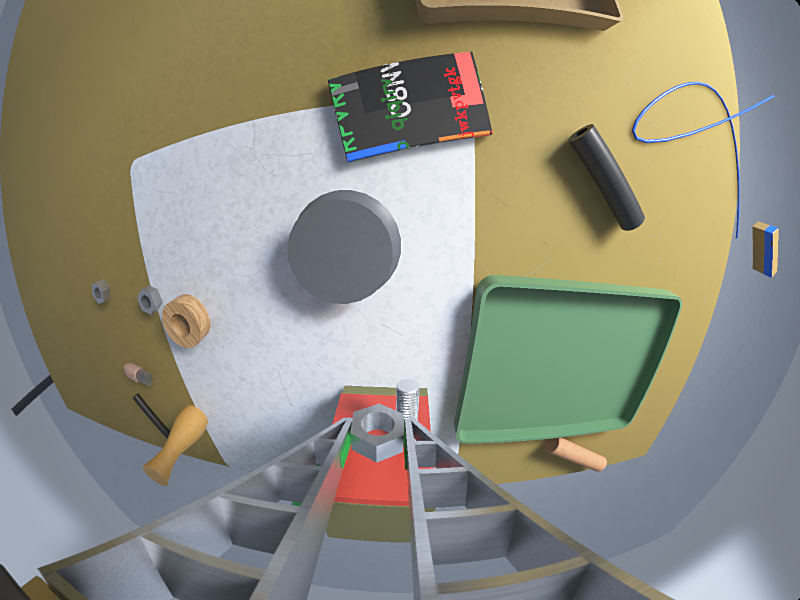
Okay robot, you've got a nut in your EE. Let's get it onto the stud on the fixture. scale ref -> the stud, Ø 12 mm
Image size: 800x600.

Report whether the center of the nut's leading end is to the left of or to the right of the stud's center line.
Left

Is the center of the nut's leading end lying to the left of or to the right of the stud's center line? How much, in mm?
13.1 mm left

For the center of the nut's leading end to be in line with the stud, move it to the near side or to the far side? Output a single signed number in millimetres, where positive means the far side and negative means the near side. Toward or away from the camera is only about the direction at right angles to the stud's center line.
41.3

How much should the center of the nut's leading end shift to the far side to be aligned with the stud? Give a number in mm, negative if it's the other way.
41.3

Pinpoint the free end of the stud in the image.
[408, 385]

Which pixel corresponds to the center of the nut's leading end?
[377, 440]

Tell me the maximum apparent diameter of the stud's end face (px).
23

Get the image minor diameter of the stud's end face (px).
14

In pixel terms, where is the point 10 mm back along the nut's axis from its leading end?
[377, 423]

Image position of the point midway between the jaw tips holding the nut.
[379, 424]

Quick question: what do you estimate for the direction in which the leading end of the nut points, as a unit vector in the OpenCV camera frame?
[-0.04, 0.91, 0.41]

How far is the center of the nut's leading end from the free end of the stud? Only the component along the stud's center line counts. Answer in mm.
3.8 mm

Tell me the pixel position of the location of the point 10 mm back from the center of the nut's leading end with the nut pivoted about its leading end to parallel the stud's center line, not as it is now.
[377, 423]

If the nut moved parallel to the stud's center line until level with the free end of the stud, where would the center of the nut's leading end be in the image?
[378, 447]
